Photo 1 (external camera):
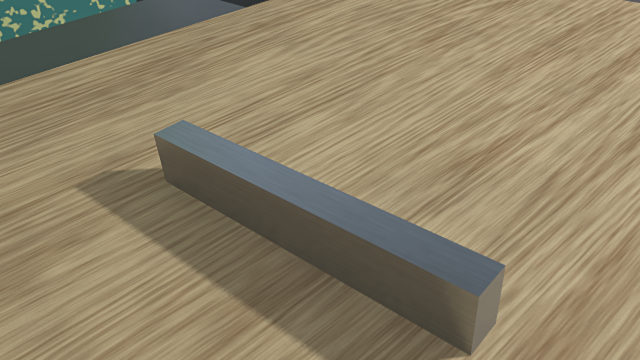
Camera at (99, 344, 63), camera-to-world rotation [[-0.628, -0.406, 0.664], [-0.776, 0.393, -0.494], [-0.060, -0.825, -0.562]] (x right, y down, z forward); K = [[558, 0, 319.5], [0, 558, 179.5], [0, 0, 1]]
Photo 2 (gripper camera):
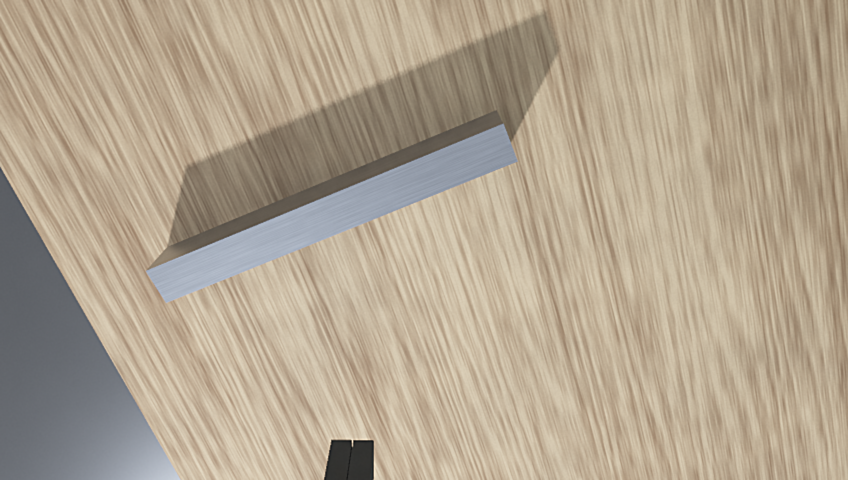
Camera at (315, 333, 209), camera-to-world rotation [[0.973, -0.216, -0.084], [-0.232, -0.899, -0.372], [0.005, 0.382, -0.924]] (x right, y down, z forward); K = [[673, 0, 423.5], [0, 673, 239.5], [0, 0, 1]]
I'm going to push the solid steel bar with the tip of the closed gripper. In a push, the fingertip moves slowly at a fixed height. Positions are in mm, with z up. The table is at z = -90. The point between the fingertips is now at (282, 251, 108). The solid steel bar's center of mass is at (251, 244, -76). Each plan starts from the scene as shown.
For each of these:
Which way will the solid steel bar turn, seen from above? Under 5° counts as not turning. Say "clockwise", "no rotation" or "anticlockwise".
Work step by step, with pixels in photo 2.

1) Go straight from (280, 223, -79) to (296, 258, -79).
Center of mass: (329, 207)
Path: (403, 232) to (419, 153)
Looking along the push, its line passes 35 mm right of the center of mass.
Pushing on the right turns it counterclockwise.
Answer: anticlockwise

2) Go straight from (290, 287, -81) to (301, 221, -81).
Center of mass: (329, 207)
Path: (388, 91) to (447, 224)
Looking along the push, its line passes 45 mm left of the center of mass.
Pushing on the left turns it clockwise.
Answer: clockwise

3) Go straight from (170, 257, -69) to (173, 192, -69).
Center of mass: (329, 207)
Path: (142, 225) to (202, 348)
Looking along the push, its line passes 80 mm right of the center of mass.
Pushing on the right turns it counterclockwise.
Answer: anticlockwise
